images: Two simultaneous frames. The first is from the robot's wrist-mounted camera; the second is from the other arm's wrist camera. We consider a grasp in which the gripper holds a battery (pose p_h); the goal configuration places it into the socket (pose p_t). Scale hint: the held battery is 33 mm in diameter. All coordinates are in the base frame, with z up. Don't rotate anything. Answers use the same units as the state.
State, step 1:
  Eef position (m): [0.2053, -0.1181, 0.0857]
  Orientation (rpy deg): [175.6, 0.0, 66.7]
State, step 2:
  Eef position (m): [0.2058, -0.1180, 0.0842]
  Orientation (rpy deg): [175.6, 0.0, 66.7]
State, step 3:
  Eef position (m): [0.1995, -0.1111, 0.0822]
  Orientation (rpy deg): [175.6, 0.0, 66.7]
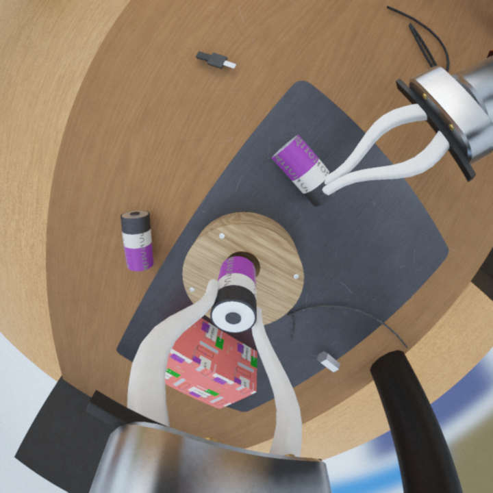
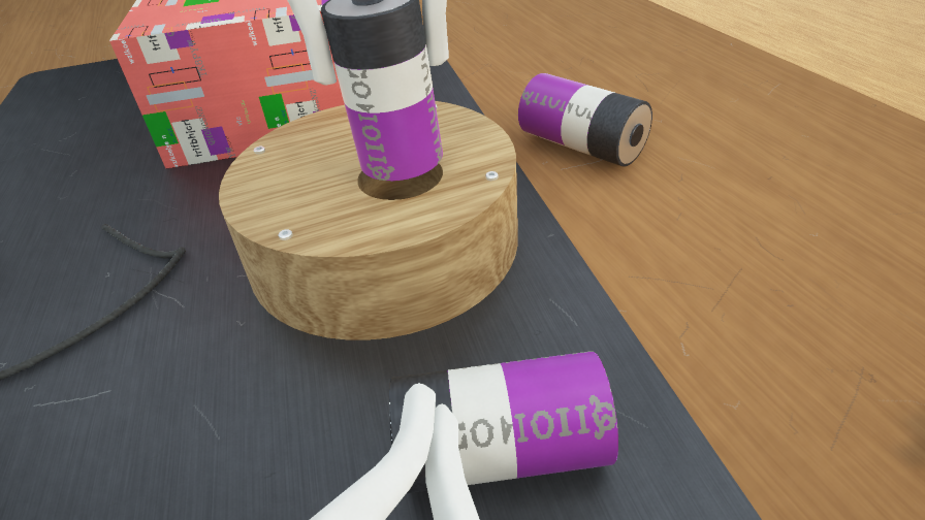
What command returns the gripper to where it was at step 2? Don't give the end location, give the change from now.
[0.0063, -0.0069, 0.0020]
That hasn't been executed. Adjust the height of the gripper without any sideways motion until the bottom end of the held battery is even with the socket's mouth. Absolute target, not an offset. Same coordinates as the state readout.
[0.1995, -0.1111, 0.0769]
